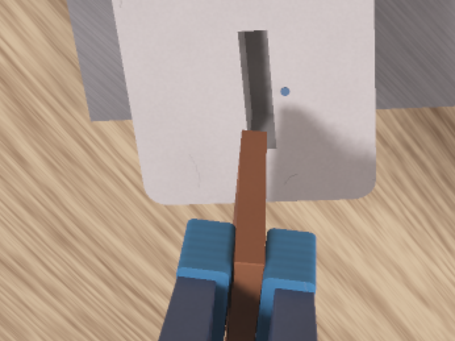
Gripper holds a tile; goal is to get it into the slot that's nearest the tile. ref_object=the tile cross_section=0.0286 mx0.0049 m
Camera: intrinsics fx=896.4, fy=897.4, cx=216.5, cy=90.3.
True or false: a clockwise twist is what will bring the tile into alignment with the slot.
False
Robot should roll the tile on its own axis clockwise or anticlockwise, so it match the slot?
anticlockwise
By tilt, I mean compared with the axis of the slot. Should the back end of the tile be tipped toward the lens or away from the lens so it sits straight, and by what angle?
Toward the lens, 2°
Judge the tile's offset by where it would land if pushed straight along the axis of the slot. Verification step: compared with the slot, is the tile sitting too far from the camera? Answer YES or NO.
YES
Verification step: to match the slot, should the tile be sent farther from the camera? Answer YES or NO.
NO
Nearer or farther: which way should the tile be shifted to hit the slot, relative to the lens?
Nearer
